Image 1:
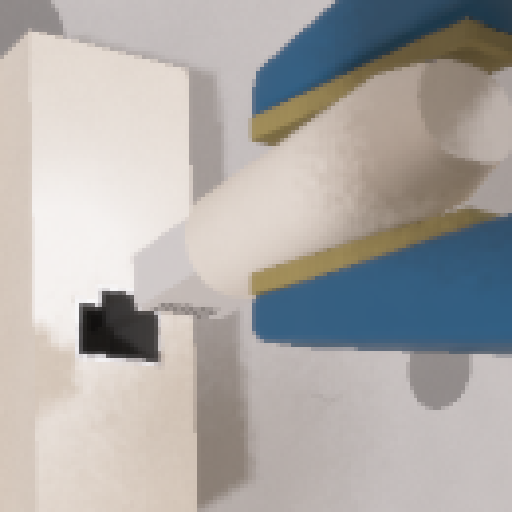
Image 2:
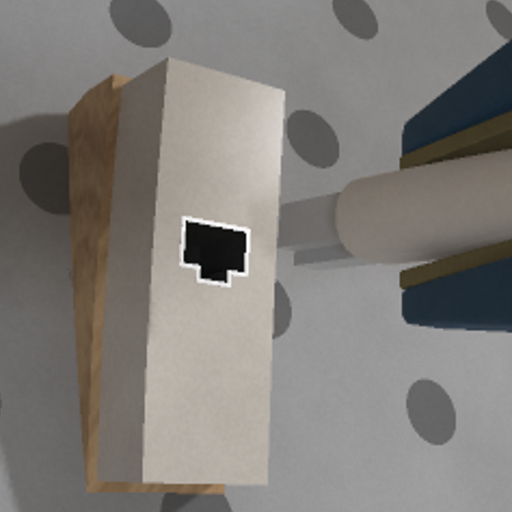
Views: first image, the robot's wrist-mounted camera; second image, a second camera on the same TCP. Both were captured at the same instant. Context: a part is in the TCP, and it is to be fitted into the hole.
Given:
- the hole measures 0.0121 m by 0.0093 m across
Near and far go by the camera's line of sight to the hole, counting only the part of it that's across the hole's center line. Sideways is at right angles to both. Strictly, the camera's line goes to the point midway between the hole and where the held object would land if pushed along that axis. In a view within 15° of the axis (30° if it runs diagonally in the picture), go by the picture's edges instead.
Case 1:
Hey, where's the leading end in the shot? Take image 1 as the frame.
(175, 288)

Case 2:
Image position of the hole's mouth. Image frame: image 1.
(119, 333)

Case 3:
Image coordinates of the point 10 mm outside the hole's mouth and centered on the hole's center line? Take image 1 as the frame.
(153, 317)

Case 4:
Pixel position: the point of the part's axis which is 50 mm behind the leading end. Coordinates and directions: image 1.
(450, 122)

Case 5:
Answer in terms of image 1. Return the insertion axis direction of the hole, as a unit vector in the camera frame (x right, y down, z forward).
[-0.54, 0.04, 0.84]

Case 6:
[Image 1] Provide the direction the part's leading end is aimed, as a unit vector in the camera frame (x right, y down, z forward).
[-0.54, 0.11, 0.84]

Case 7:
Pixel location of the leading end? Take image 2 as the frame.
(308, 232)

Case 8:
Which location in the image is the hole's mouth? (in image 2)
(215, 247)

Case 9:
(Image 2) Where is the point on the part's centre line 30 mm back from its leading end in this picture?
(450, 210)

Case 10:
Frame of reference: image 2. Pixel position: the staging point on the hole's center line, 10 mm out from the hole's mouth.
(249, 236)

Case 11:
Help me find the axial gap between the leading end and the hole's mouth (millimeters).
21.2 mm

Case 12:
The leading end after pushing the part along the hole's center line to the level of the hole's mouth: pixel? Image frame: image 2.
(230, 254)

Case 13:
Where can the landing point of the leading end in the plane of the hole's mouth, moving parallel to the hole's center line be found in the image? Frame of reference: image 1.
(98, 325)

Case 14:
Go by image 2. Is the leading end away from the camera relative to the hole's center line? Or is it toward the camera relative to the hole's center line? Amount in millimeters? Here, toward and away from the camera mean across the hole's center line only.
away, 2.6 mm

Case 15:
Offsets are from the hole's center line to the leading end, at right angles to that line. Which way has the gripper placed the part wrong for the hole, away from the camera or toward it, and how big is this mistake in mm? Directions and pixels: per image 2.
Away from the camera, 2.6 mm.

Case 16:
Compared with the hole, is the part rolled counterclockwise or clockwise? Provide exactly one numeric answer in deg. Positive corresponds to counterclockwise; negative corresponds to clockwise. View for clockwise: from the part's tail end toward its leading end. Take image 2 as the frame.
0

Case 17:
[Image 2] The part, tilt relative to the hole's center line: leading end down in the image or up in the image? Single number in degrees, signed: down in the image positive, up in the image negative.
-3

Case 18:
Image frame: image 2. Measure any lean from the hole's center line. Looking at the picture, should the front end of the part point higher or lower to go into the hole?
lower
